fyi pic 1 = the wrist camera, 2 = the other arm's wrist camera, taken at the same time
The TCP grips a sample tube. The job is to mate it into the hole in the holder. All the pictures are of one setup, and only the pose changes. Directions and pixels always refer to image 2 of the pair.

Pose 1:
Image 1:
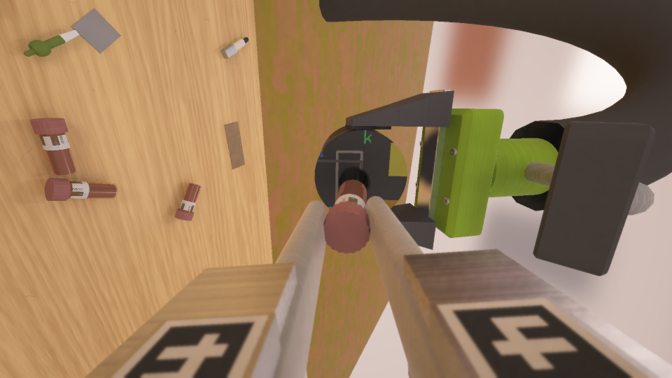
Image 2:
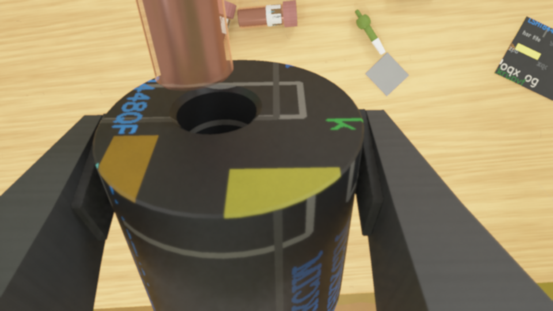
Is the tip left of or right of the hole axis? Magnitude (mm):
Left, 3.7 mm

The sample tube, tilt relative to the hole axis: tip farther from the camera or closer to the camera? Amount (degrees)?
Closer, 7°

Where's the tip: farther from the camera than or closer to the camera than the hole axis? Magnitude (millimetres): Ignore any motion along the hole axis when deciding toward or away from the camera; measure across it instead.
Farther, 1.5 mm

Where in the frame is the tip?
[195, 76]

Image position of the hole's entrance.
[216, 107]

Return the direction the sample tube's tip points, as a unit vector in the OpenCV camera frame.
[0.08, 0.84, 0.54]

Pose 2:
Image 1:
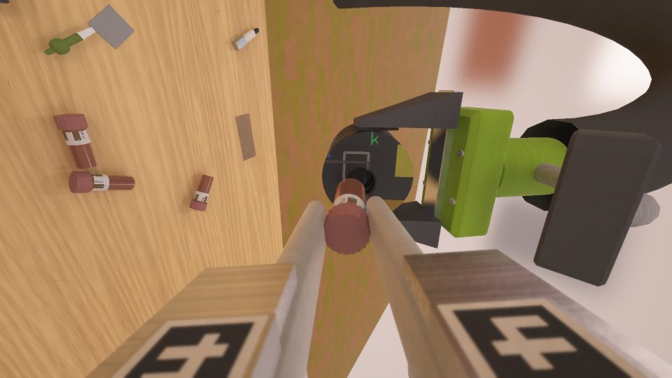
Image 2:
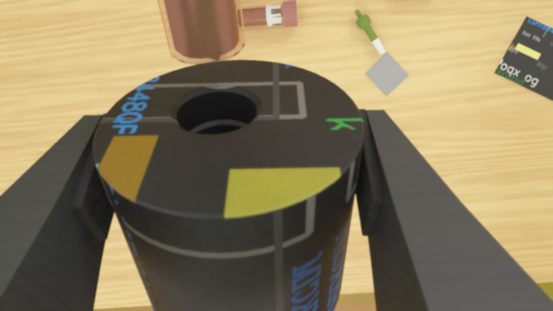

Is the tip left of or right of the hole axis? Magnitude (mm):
0.0 mm

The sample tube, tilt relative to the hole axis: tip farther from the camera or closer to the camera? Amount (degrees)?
Closer, 3°

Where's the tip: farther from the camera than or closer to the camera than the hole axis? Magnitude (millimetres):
Farther, 6.3 mm

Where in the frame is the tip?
[208, 49]

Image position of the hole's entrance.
[216, 107]

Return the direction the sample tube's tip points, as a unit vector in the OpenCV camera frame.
[0.07, 0.80, 0.60]

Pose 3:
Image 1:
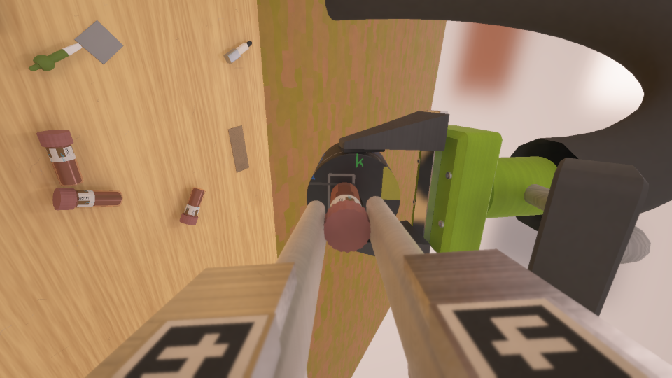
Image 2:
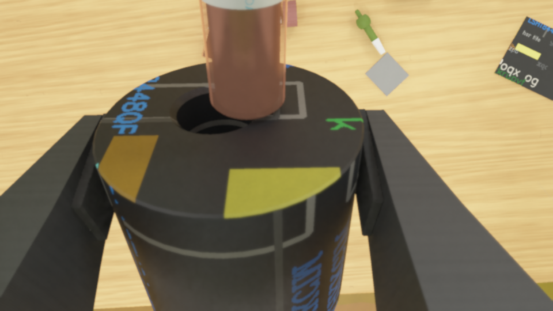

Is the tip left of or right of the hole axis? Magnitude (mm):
Right, 7.7 mm

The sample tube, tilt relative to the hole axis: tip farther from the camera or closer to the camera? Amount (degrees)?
Farther, 2°

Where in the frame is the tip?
[247, 99]

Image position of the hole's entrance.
[216, 107]

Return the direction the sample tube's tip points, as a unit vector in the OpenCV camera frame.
[-0.01, 0.75, 0.66]

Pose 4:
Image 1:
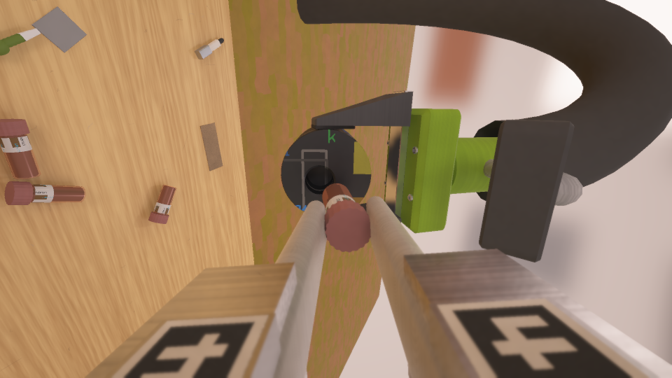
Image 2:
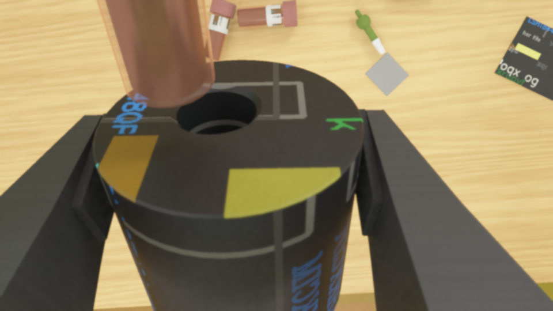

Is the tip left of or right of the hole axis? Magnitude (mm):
Left, 8.7 mm

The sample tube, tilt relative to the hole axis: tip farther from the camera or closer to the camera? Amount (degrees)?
Farther, 5°

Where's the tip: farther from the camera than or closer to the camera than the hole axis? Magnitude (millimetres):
Closer, 9.0 mm

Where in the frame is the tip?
[171, 84]

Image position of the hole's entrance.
[216, 107]

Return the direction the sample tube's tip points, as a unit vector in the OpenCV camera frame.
[0.01, 0.72, 0.69]

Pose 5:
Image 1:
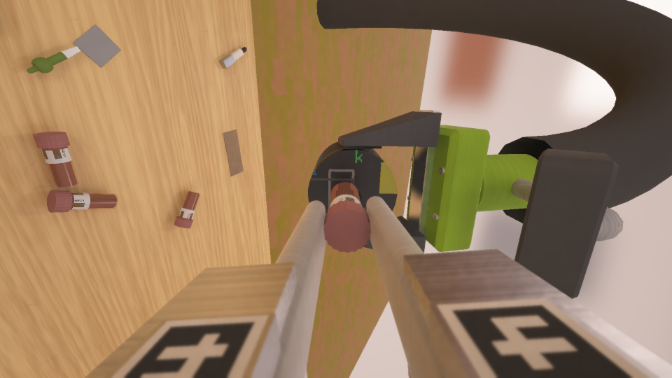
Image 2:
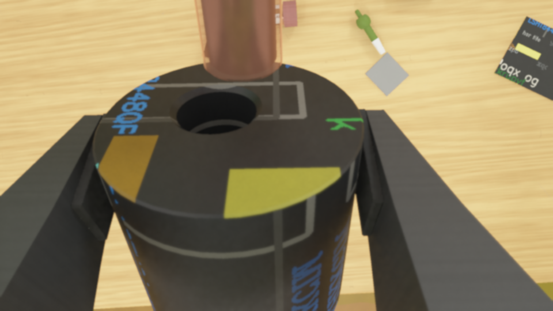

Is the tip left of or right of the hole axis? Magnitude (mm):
Right, 7.4 mm

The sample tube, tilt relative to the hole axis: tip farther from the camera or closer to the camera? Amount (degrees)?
0°

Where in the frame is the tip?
[243, 64]

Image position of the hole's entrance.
[216, 107]

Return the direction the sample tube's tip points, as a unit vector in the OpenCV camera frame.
[0.02, 0.77, 0.63]

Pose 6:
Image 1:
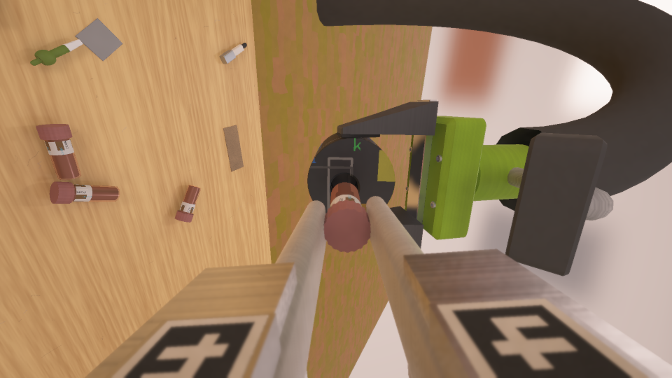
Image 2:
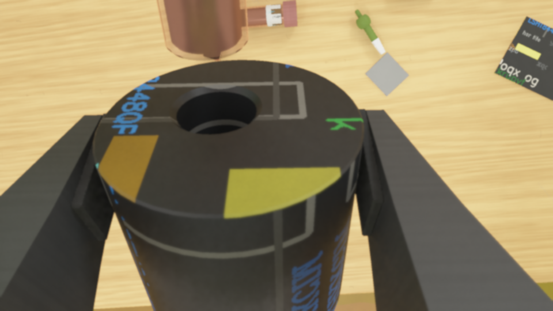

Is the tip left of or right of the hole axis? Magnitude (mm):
0.0 mm

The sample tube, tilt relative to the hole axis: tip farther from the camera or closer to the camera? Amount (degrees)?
0°

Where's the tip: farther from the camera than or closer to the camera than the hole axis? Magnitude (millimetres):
0.0 mm

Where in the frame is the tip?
[207, 44]

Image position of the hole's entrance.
[216, 107]

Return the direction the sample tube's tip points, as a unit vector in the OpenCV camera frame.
[0.02, 0.77, 0.63]
